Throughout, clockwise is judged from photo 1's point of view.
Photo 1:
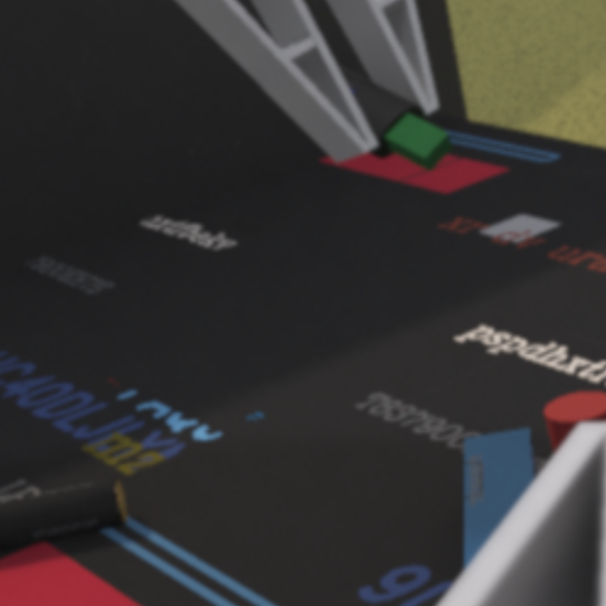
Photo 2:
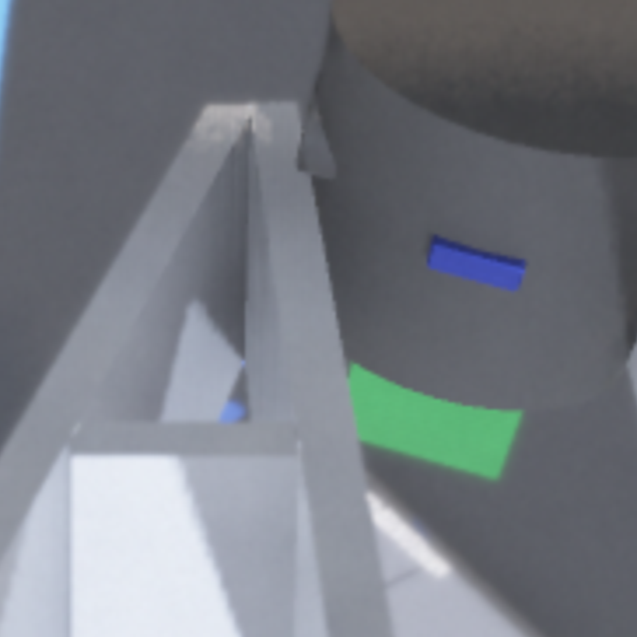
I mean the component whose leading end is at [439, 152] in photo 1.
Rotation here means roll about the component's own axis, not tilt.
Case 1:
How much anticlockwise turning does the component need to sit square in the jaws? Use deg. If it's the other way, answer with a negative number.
-17
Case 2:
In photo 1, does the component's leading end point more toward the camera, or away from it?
Toward
